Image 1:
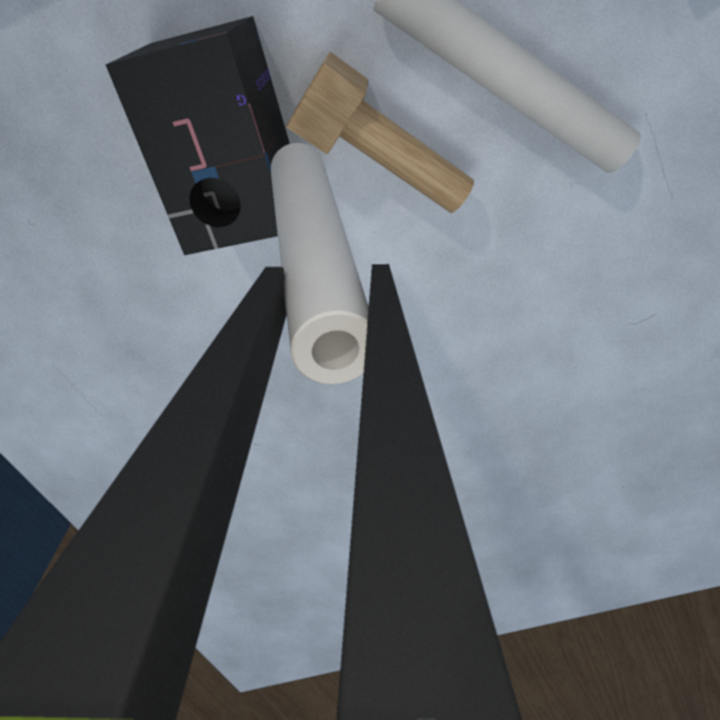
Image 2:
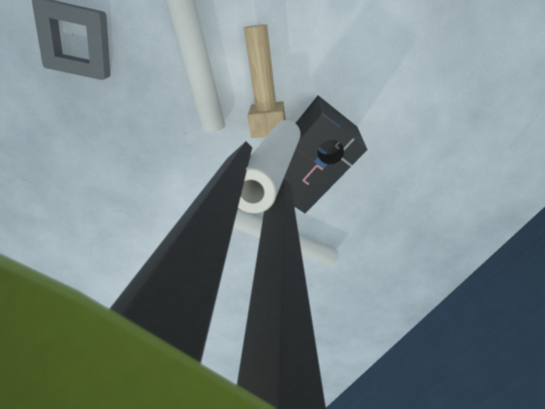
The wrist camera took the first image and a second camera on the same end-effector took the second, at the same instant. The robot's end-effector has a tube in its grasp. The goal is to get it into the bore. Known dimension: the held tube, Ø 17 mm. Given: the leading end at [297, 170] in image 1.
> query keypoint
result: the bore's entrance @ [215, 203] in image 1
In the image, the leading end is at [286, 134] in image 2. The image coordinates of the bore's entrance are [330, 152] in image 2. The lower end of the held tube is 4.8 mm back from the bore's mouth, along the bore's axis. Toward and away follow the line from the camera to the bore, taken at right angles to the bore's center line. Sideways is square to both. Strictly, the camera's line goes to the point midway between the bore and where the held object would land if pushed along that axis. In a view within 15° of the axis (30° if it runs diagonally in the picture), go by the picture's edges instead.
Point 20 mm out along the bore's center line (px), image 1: [200, 225]
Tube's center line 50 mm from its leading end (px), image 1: [311, 236]
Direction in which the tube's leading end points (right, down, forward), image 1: [-0.15, -0.57, 0.81]
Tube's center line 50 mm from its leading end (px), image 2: [274, 154]
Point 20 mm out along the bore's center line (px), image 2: [333, 166]
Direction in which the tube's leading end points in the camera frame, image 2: [0.15, -0.40, 0.91]
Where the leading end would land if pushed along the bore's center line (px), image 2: [286, 131]
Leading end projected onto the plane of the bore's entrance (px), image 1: [299, 165]
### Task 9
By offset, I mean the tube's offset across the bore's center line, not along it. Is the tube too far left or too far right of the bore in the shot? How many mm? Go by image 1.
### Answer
Right, 18.0 mm
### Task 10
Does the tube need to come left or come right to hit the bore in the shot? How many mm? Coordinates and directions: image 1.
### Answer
Left, 18.0 mm
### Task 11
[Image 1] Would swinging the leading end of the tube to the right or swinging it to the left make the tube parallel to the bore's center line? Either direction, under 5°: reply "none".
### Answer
Right
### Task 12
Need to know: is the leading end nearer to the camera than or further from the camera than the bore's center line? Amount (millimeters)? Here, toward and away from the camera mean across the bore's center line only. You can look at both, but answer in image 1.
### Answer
Nearer, 26.5 mm
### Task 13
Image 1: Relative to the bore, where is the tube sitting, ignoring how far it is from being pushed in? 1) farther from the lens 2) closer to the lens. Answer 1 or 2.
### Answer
2
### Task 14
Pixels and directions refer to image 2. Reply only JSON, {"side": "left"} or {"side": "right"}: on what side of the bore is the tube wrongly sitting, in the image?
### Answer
{"side": "left"}
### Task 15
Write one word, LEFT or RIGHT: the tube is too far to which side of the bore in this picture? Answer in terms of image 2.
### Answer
LEFT
